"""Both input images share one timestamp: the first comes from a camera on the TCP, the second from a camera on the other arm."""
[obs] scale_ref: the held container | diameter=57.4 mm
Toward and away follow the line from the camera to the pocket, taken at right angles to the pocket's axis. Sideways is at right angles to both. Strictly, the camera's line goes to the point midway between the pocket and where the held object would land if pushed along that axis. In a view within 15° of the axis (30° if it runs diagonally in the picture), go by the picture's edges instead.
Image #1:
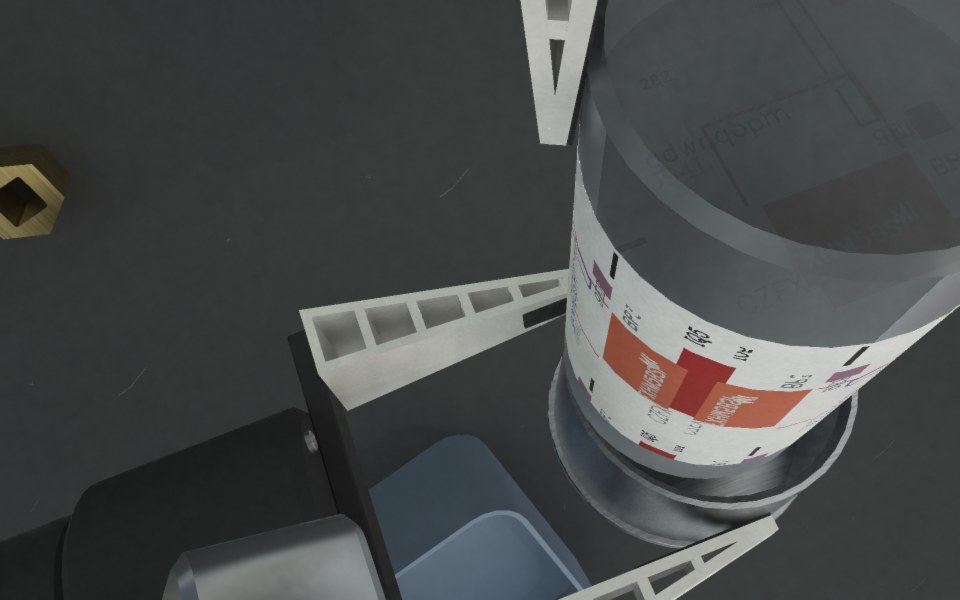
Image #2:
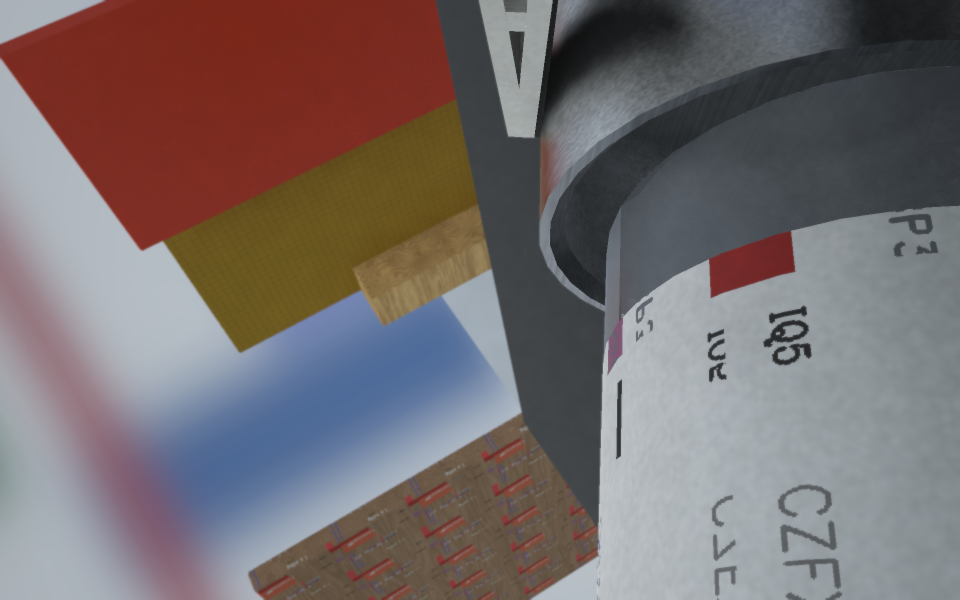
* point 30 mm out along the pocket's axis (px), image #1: [746, 303]
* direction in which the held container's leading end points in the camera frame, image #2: [0.09, -0.87, 0.49]
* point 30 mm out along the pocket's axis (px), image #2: [857, 489]
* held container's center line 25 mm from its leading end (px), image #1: [710, 312]
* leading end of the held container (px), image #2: [864, 241]
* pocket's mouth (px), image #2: [821, 235]
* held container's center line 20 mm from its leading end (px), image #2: [890, 406]

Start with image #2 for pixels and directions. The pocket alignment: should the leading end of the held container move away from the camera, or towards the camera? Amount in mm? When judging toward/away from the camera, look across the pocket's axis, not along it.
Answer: 2.6 mm away

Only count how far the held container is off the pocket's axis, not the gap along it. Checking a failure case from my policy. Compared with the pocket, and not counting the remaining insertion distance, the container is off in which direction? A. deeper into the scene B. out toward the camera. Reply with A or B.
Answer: B
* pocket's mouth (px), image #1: [710, 363]
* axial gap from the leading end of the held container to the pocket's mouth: 3.0 mm
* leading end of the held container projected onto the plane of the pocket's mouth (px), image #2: [860, 218]
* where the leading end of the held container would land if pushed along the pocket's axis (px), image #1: [687, 358]
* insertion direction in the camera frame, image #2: [0.04, -0.91, 0.41]

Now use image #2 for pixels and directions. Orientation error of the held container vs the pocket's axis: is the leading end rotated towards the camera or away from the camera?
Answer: away

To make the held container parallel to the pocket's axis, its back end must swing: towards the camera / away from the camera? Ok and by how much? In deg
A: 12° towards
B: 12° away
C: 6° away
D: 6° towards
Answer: C

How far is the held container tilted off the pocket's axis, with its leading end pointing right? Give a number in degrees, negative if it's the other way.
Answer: 1
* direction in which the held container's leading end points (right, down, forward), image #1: [0.06, 0.39, 0.92]
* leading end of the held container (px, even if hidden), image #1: [690, 353]

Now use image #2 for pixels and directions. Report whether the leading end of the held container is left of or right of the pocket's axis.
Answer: right

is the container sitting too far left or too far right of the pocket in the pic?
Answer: too far right
